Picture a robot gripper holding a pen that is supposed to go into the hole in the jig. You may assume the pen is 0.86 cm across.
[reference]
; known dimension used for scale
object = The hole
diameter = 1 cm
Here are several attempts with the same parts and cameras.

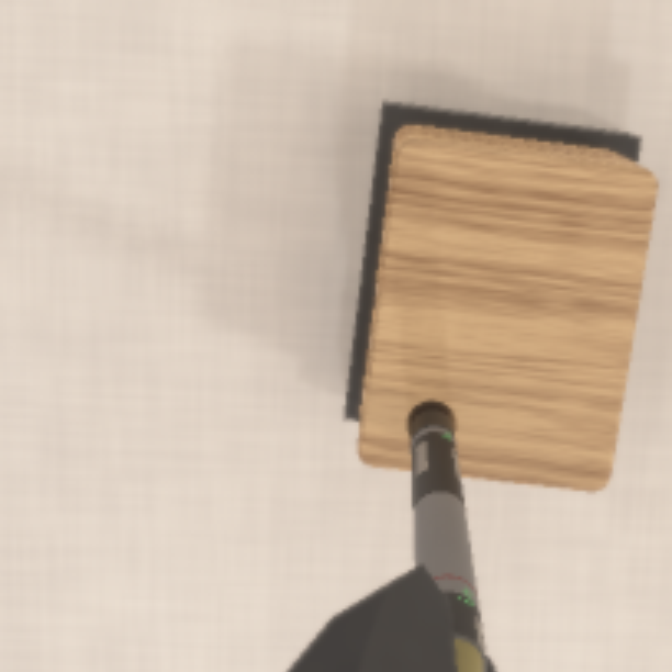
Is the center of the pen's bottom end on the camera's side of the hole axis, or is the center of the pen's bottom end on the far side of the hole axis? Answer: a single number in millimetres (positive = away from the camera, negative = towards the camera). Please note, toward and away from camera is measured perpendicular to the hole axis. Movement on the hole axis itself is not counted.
0.0

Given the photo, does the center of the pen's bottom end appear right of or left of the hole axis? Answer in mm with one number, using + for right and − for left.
0.0

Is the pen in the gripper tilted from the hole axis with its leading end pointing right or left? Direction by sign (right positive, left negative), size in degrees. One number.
0

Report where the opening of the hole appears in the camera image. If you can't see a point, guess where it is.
(431,424)

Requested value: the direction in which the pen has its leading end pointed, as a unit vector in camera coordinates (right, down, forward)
[-0.03, -0.16, 0.99]

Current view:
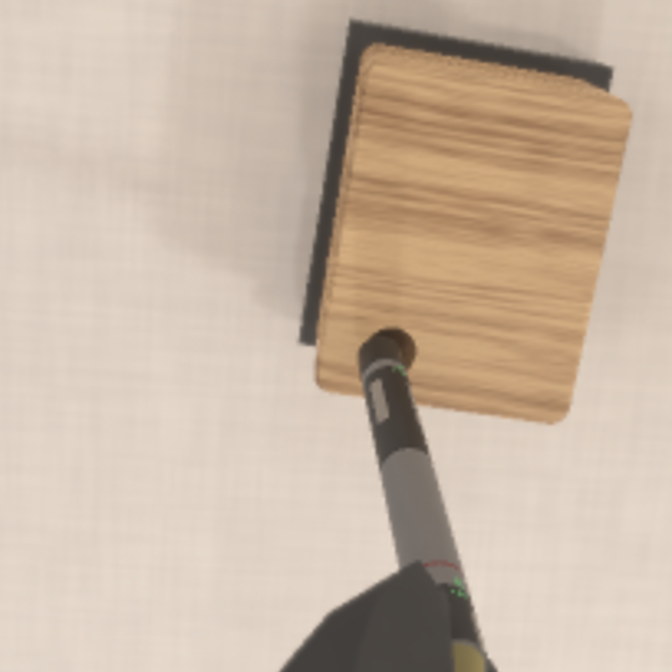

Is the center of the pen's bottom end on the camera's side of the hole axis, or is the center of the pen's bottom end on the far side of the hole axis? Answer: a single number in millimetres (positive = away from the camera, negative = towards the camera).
-0.8

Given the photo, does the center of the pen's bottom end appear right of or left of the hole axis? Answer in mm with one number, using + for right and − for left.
-2.4

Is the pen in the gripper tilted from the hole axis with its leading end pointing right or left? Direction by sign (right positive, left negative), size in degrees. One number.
-4

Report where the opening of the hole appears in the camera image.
(390,351)

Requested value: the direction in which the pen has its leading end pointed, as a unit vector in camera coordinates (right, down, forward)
[-0.15, -0.34, 0.93]

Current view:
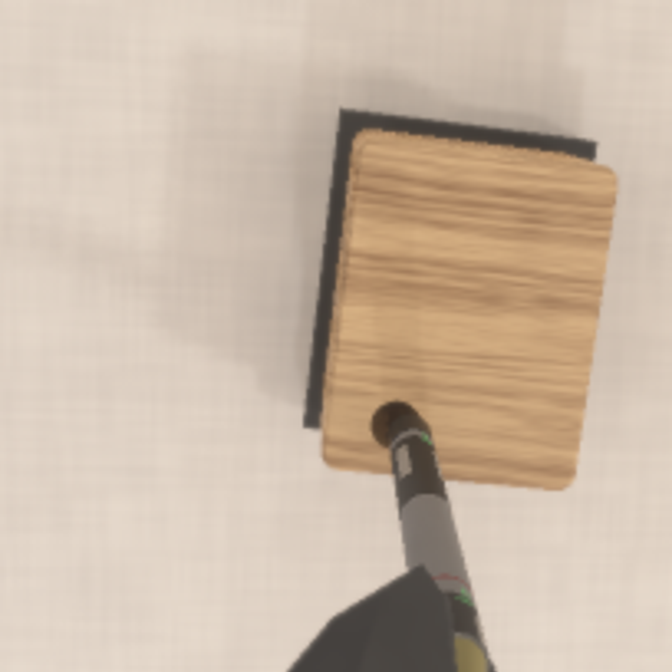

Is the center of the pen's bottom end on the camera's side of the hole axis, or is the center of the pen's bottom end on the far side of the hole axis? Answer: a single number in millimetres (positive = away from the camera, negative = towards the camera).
+1.6

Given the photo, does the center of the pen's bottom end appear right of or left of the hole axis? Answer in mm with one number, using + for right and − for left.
+2.2

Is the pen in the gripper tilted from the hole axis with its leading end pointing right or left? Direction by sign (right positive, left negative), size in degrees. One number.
0

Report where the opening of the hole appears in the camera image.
(395,425)

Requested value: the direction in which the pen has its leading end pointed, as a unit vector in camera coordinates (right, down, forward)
[-0.08, -0.15, 0.98]

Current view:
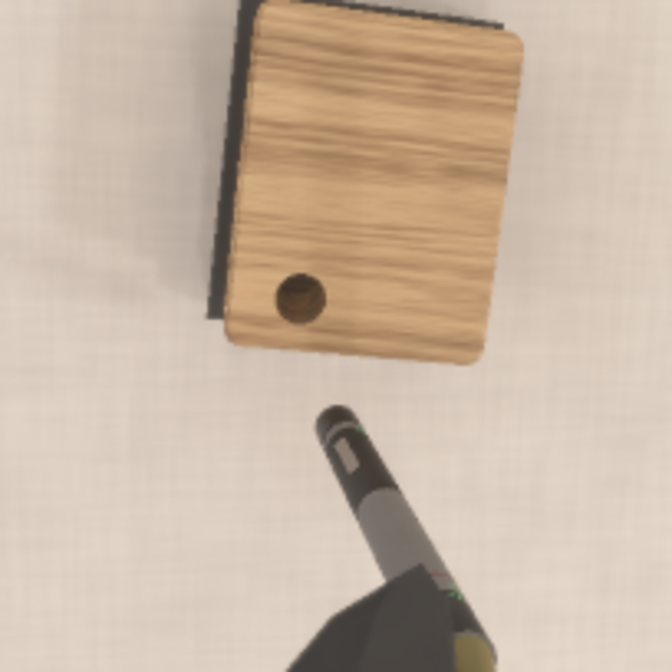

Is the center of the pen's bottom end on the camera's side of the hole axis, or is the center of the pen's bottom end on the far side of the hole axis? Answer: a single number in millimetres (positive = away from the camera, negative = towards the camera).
+25.2

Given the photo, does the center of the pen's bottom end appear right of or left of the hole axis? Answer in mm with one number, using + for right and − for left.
+0.8

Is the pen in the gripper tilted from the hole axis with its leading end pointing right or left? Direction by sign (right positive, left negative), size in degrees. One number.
-5

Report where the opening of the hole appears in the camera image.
(300,299)

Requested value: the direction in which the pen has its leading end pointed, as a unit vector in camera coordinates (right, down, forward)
[-0.26, -0.18, 0.95]

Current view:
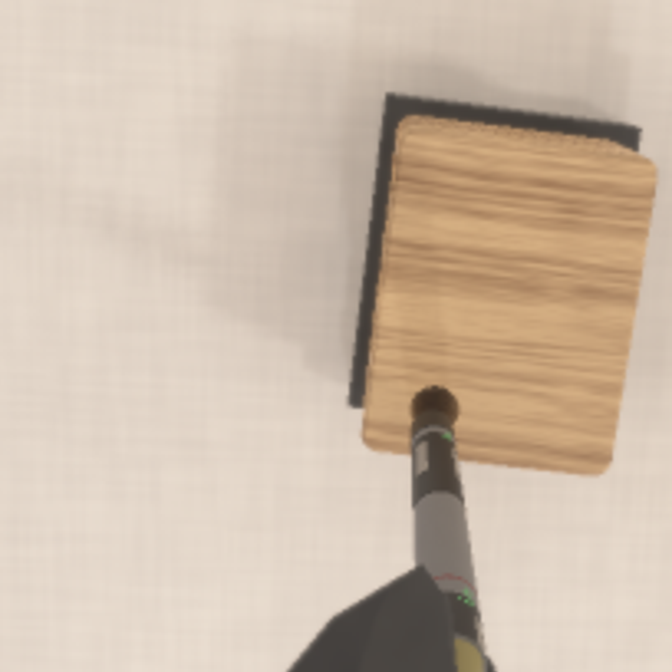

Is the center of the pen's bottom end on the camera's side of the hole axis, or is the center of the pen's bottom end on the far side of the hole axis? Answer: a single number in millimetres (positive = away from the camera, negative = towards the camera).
+1.8

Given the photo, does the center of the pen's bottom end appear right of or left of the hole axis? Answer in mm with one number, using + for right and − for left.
-0.9

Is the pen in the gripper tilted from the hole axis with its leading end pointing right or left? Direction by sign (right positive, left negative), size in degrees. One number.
0

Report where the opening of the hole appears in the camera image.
(434,409)

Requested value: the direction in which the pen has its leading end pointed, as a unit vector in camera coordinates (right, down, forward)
[-0.03, -0.16, 0.99]

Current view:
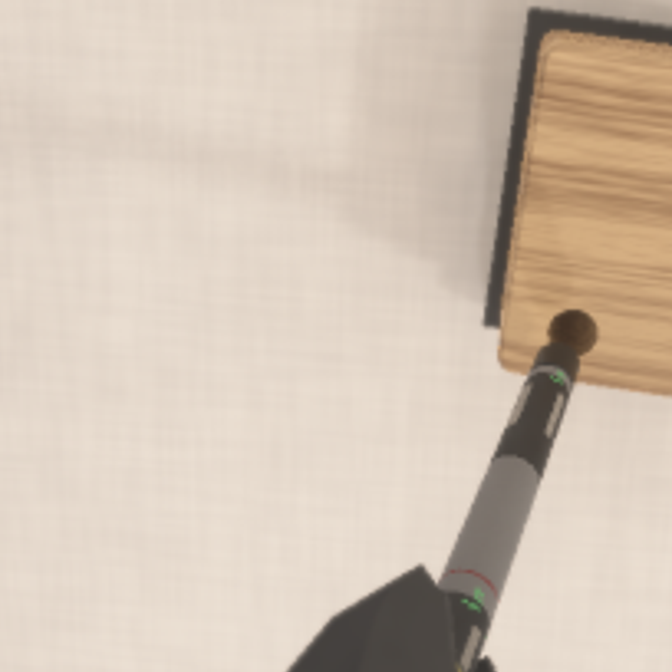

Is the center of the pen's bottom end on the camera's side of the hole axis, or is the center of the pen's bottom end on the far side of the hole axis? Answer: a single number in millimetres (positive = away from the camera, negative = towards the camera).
+1.6

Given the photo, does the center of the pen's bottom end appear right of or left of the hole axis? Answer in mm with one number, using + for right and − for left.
-3.1

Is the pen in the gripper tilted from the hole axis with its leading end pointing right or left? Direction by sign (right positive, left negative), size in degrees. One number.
+12

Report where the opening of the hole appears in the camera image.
(572,333)

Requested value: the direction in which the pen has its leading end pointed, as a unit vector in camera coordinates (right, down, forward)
[0.27, -0.34, 0.90]

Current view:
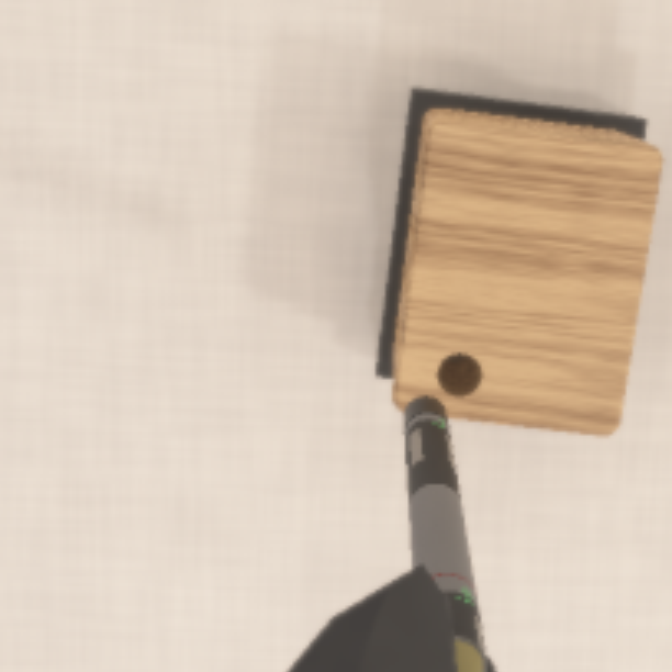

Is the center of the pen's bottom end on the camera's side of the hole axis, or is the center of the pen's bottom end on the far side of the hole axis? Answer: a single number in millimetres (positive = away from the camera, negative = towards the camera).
-1.7

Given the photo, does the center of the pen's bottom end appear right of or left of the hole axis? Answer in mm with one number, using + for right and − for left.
-8.2

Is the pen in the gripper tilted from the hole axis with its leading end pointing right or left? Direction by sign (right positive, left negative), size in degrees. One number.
-1

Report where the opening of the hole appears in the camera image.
(459,375)

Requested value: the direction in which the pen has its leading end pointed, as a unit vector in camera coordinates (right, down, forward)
[-0.04, -0.20, 0.98]

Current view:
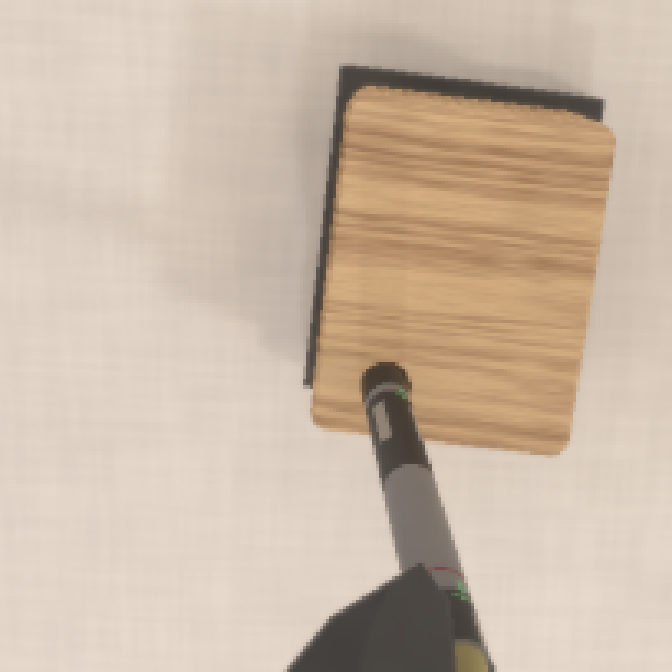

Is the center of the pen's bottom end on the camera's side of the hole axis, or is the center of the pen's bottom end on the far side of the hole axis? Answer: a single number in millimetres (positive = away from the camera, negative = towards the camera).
-1.4

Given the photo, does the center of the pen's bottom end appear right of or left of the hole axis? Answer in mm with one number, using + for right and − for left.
-0.9

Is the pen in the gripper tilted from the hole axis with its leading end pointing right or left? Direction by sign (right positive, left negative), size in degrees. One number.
-7

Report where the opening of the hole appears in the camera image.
(385,386)

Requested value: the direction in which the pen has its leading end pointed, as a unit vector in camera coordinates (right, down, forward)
[-0.14, -0.28, 0.95]
